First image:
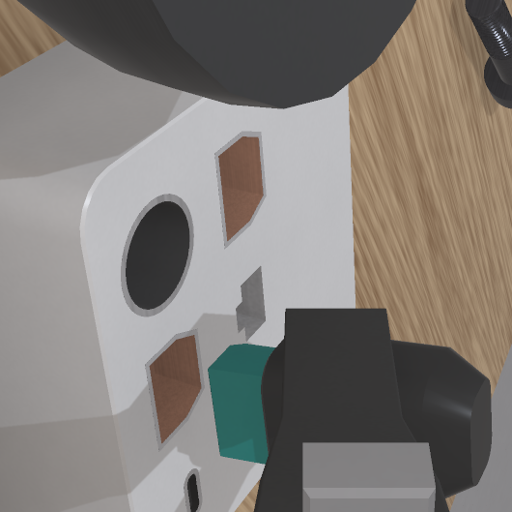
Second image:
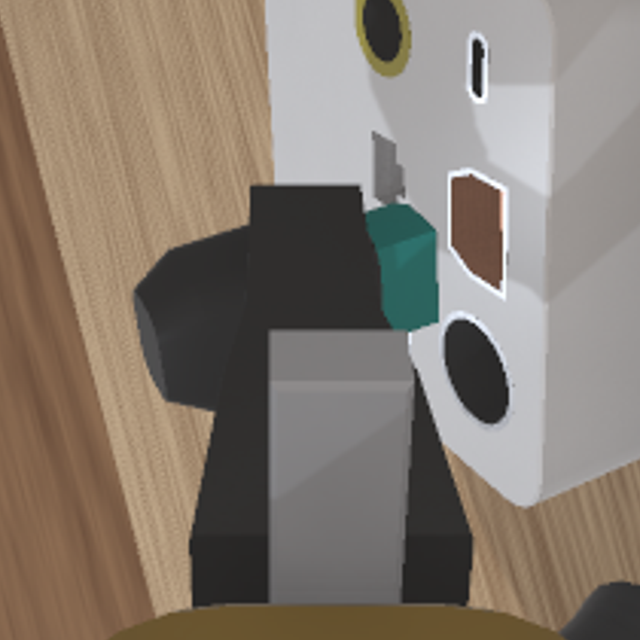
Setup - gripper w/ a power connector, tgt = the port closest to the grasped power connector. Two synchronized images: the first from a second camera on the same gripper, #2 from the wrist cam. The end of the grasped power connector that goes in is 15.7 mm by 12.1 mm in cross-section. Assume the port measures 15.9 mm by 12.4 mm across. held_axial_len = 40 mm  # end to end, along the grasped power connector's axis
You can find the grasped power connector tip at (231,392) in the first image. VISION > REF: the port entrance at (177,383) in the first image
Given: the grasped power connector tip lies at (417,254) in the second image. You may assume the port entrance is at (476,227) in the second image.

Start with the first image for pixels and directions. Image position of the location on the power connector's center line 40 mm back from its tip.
(480,431)

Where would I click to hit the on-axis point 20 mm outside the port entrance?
(285,417)

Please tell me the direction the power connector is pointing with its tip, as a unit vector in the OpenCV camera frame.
[-0.91, -0.09, 0.40]

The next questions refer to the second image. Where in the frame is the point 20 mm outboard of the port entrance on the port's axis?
(358,263)

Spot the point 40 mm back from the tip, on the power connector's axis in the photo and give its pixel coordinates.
(150,344)

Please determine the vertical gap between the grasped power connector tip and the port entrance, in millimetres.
10.3 mm

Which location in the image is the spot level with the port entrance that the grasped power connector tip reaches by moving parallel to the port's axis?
(475,236)

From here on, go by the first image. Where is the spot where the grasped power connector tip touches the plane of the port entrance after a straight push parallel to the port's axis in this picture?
(176,375)

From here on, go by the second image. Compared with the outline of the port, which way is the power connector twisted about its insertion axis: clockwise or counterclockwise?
It's twisted clockwise.

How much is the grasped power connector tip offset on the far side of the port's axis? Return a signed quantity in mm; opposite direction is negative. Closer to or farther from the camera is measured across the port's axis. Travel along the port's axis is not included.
0.9

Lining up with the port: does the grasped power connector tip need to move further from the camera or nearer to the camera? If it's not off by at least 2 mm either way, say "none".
none

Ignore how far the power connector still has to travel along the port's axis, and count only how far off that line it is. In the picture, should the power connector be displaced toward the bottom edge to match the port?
No

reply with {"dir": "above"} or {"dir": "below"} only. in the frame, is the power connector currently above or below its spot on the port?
{"dir": "below"}

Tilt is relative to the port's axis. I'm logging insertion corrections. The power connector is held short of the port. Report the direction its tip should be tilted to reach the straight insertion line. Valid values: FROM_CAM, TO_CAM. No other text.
FROM_CAM

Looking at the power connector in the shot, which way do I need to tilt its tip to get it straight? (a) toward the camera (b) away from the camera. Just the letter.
b

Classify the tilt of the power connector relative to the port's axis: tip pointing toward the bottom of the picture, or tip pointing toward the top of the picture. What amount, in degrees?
up, 1°

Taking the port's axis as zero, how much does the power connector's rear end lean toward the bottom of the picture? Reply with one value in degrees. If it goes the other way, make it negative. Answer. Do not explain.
1
